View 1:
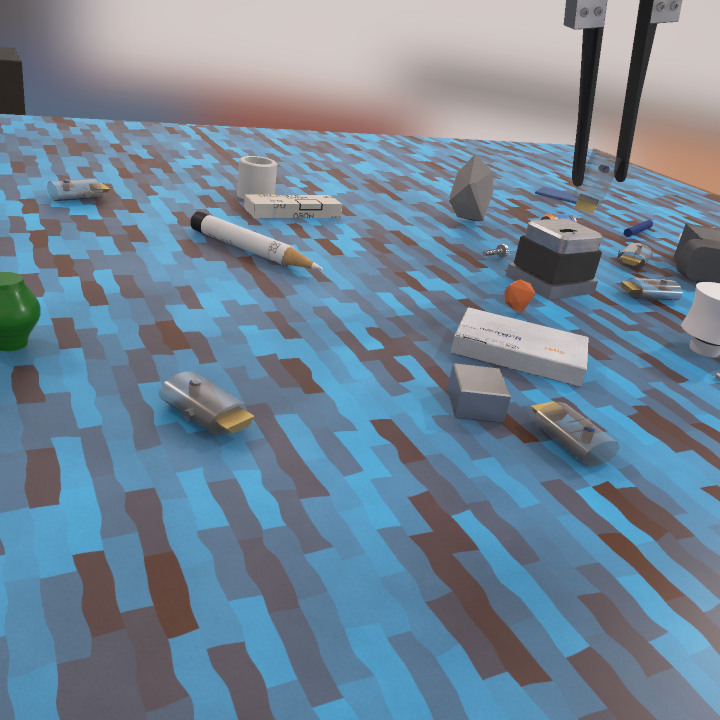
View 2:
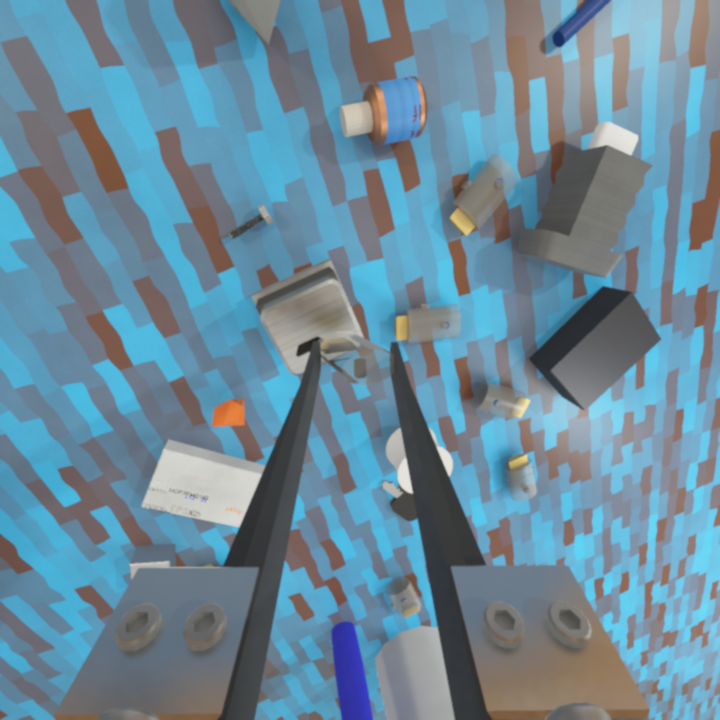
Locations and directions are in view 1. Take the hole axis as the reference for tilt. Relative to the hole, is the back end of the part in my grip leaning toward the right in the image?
Yes
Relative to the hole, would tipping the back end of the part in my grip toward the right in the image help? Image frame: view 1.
No
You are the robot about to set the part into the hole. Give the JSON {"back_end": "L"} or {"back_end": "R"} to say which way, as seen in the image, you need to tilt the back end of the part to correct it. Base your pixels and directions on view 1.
{"back_end": "L"}
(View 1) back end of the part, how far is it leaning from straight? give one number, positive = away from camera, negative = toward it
+9°
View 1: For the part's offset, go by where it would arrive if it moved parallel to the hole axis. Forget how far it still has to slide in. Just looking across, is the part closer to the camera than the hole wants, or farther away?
farther away
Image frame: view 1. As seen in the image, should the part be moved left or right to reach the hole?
Left
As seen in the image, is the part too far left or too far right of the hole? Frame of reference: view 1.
Too far right
